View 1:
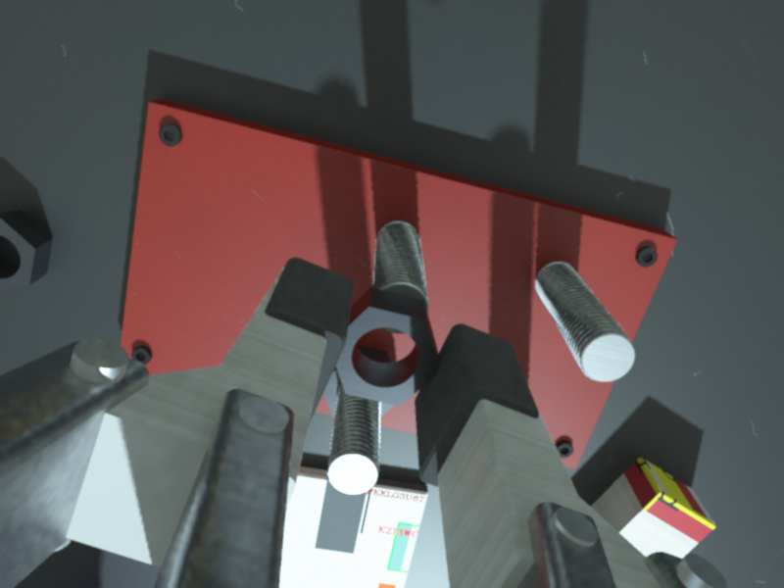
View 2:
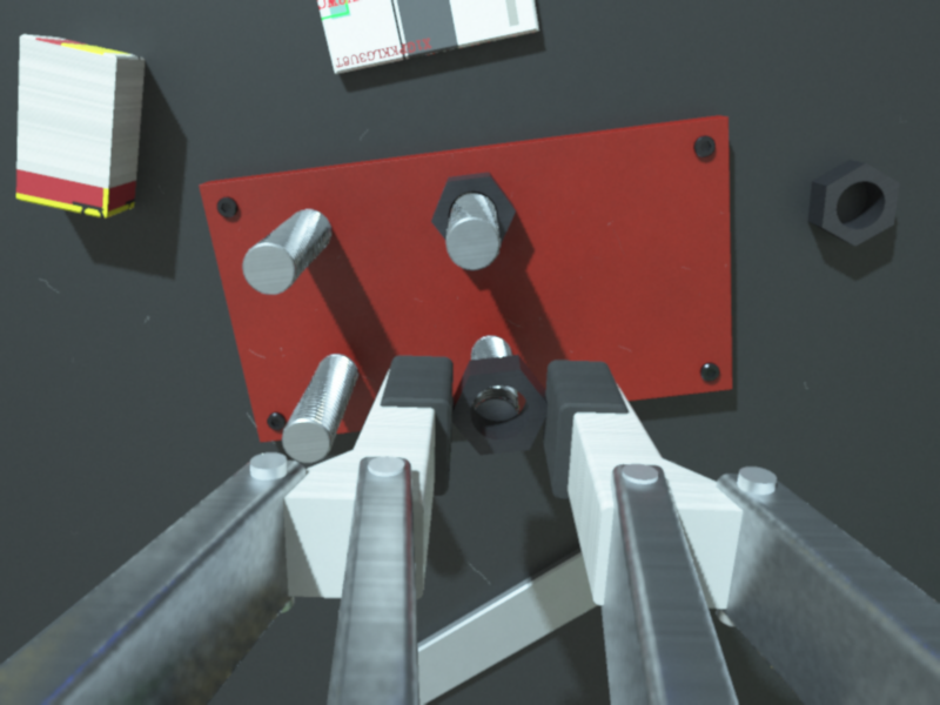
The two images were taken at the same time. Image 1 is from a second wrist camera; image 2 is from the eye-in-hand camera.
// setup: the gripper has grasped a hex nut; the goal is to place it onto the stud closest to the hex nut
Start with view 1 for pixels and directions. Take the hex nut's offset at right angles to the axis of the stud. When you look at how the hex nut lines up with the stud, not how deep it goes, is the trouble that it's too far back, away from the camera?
Yes
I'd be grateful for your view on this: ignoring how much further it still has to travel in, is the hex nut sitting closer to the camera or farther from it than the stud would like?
farther
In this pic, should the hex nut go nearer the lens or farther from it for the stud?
Nearer
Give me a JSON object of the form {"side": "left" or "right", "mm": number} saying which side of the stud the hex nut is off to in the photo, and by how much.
{"side": "left", "mm": 3}
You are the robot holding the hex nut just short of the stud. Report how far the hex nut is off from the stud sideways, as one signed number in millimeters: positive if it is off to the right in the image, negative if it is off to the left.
-3 mm
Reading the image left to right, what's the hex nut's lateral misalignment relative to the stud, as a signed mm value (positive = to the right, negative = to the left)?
-3 mm
